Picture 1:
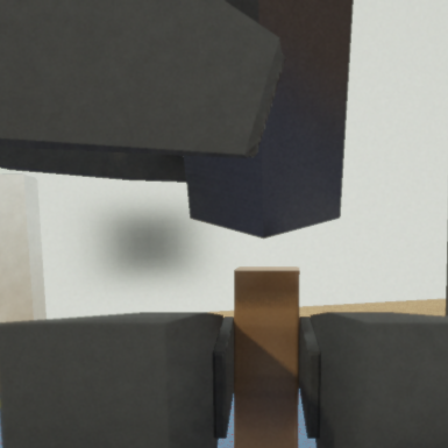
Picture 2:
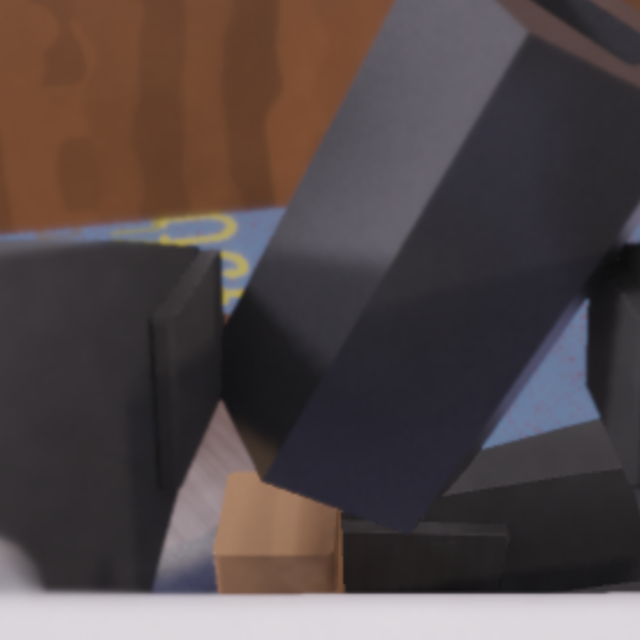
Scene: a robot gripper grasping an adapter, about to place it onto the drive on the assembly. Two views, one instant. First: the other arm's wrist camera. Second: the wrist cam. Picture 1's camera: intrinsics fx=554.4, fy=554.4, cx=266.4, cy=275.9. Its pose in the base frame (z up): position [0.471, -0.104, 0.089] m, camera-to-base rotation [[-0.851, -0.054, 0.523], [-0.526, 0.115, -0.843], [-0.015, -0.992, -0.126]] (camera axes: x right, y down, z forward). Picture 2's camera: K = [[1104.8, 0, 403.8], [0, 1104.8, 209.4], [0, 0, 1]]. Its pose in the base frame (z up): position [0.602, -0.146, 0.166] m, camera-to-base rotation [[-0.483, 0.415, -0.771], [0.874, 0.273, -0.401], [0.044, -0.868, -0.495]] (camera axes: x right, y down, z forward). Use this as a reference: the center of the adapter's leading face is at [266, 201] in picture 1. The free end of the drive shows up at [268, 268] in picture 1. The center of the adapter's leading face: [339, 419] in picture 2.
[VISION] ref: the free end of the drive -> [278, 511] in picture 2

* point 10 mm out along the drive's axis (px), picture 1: [268, 218]
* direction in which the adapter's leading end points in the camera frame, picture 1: [0.02, 0.85, 0.53]
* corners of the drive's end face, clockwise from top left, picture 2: [228, 472], [339, 471], [333, 555], [212, 555]
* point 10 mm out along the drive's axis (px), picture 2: [273, 440]
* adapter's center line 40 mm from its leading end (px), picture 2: [534, 101]
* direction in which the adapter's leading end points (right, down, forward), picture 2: [-0.46, 0.78, 0.42]
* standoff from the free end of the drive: 13.0 mm
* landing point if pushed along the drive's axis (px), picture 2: [343, 512]
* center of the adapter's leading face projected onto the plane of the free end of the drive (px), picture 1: [265, 270]

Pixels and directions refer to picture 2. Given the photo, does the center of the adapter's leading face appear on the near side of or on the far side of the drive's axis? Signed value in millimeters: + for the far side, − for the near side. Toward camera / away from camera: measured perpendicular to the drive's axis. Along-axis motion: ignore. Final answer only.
-0.9

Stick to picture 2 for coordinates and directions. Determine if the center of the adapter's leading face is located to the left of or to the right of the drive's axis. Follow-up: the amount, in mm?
right, 7.0 mm

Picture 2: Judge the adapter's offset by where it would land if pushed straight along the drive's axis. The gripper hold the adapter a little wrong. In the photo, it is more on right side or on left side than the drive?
Right side

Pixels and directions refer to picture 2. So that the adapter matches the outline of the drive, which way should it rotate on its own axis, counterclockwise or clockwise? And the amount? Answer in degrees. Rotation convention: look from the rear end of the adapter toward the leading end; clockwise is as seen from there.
counterclockwise, 29 degrees

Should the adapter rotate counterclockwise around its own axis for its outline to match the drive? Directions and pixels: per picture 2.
yes

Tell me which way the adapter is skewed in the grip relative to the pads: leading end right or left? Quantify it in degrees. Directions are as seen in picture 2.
left, 27 degrees

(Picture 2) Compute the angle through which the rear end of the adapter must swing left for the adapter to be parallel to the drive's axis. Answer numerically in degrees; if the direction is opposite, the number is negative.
27

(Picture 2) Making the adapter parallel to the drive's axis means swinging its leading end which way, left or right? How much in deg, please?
right, 27 degrees

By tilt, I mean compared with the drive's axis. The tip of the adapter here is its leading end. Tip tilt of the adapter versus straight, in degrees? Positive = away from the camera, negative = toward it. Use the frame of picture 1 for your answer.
+27°

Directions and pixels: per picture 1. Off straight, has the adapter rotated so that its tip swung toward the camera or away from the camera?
Away from the camera

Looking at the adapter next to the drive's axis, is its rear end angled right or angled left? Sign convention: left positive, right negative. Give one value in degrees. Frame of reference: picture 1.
1
